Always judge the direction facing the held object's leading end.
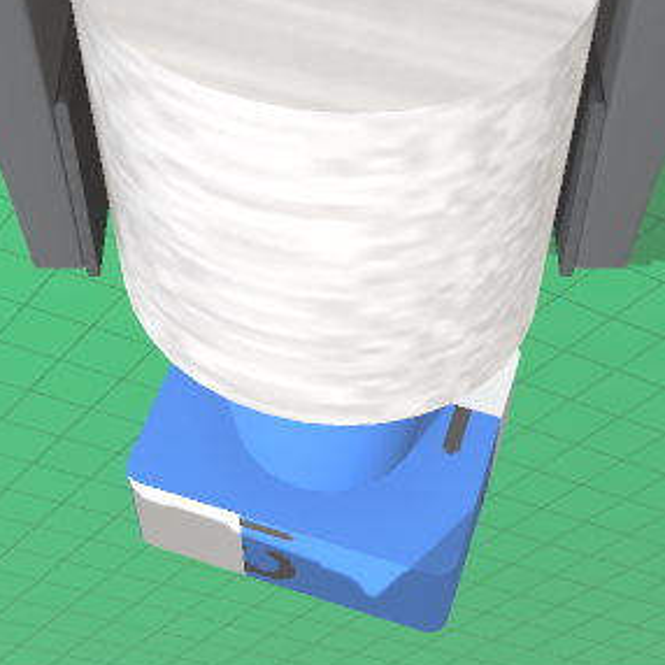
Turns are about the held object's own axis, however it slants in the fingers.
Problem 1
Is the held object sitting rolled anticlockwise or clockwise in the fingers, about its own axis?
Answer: anticlockwise
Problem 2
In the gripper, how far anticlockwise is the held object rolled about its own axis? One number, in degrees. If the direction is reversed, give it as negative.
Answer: 18.4
